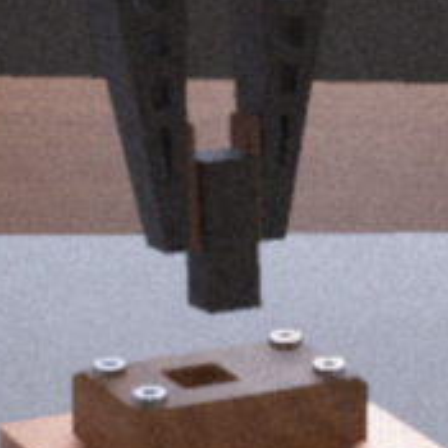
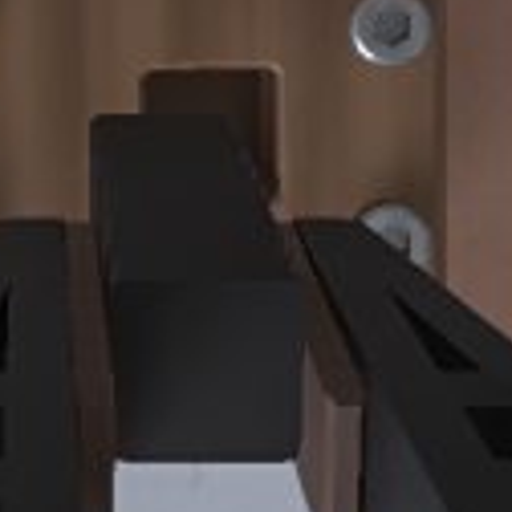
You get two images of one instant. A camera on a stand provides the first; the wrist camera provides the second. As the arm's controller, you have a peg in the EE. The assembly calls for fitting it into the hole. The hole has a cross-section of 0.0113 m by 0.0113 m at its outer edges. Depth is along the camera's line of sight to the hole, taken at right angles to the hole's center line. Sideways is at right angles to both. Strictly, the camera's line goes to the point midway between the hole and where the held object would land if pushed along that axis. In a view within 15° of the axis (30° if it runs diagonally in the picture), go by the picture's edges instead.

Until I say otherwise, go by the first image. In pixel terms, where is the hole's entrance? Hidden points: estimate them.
(199, 375)
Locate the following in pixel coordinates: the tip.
(224, 305)
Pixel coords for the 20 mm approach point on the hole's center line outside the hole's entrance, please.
(199, 272)
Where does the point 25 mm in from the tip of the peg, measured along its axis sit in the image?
(219, 173)
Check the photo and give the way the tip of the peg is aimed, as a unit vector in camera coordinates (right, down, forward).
[0.03, 0.99, 0.16]
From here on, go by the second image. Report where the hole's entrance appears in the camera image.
(212, 136)
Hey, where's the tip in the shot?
(161, 184)
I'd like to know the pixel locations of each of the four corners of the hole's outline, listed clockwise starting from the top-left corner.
(143, 69), (279, 67), (280, 202), (144, 204)
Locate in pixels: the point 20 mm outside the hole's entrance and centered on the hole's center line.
(248, 205)
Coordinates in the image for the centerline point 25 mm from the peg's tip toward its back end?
(199, 341)
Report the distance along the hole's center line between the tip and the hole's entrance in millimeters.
12.7 mm
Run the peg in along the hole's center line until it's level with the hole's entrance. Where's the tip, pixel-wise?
(147, 142)
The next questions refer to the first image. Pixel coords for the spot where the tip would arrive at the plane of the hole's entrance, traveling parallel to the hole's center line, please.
(224, 370)
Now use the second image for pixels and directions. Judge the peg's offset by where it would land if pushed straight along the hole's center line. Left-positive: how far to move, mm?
-5.1 mm
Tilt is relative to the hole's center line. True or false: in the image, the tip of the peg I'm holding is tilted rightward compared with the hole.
True
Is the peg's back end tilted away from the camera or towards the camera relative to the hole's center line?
Away
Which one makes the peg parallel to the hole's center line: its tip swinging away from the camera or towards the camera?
Away
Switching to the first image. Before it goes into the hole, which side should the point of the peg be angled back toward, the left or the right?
It should be angled back toward the left.
